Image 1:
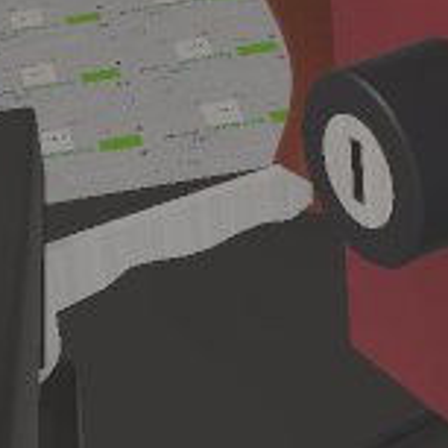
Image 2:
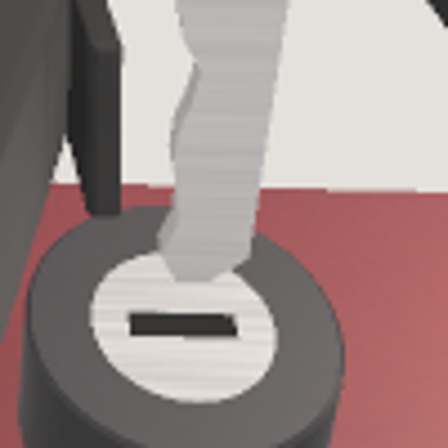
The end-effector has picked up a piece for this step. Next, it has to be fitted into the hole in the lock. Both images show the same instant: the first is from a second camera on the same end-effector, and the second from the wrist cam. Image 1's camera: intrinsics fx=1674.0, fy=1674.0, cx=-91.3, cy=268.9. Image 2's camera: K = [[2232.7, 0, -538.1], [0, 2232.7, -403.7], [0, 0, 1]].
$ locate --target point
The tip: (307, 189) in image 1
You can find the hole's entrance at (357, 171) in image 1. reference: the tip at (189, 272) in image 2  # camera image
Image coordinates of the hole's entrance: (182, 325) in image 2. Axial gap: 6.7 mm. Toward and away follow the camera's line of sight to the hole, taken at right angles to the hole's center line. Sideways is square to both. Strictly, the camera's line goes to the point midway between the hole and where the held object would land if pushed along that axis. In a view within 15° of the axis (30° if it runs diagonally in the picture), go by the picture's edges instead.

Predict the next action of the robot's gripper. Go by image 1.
It's lined up and straight, so guide it straight in.
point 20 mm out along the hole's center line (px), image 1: (204, 225)
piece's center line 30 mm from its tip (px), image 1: (70, 272)
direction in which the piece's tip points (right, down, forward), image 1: [0.92, -0.32, 0.22]
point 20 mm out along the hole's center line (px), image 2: (204, 155)
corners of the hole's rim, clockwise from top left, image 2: (127, 311), (234, 315), (239, 339), (130, 335)
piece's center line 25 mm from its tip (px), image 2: (220, 44)
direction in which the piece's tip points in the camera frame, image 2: [0.10, 0.81, 0.57]
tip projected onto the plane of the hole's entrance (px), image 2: (182, 326)
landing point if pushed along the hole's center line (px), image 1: (357, 171)
